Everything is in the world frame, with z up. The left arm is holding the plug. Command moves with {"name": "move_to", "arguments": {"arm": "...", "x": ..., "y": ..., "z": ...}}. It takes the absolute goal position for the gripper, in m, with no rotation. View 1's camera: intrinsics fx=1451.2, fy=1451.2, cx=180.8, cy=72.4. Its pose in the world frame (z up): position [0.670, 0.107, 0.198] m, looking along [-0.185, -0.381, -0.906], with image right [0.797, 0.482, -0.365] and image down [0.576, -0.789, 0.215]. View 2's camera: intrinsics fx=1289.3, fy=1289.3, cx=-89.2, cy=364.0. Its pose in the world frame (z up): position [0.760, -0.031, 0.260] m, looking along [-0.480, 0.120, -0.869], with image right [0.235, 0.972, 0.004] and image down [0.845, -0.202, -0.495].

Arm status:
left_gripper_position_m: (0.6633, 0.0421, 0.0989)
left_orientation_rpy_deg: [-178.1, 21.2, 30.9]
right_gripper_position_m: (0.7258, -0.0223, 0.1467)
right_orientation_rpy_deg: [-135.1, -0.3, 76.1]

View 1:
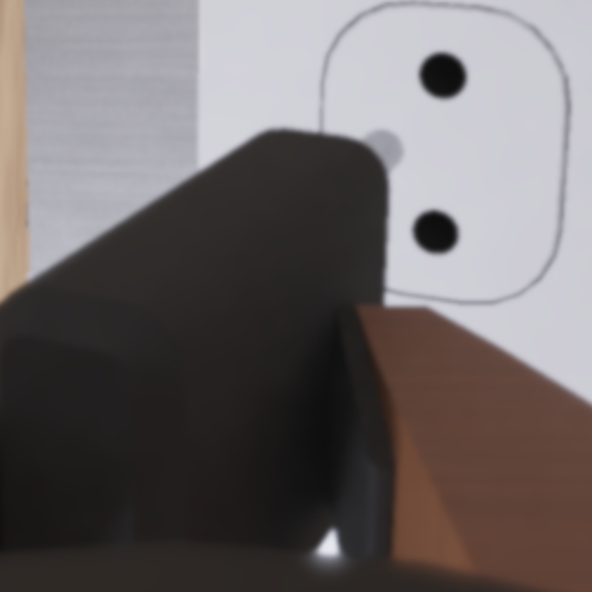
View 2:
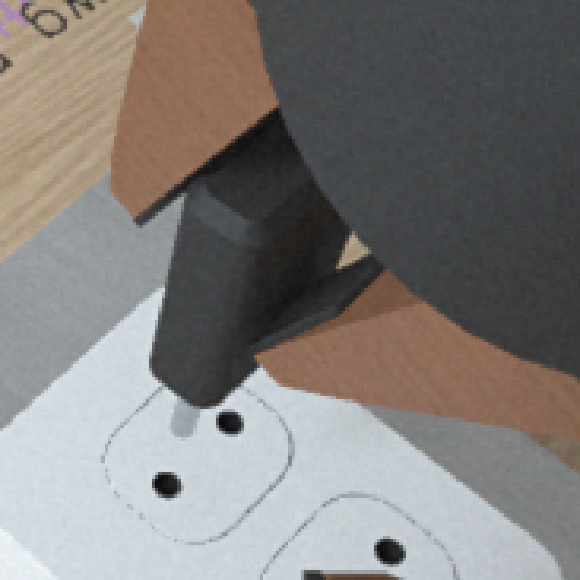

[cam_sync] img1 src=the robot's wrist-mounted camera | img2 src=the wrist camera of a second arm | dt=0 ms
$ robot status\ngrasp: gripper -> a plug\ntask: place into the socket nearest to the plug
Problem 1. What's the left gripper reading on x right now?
0.6633

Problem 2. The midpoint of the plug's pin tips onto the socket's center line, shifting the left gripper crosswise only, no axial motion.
{"name": "move_to", "arguments": {"arm": "left", "x": 0.6629, "y": 0.0441, "z": 0.0989}}

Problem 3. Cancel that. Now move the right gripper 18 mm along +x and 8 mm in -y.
{"name": "move_to", "arguments": {"arm": "right", "x": 0.7438, "y": -0.0303, "z": 0.1467}}
